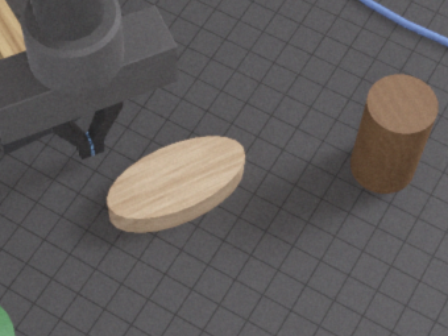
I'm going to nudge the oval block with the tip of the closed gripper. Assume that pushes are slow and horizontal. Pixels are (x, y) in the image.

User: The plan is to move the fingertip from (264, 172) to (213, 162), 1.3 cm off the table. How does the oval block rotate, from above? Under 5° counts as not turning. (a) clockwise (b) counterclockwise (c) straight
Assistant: b
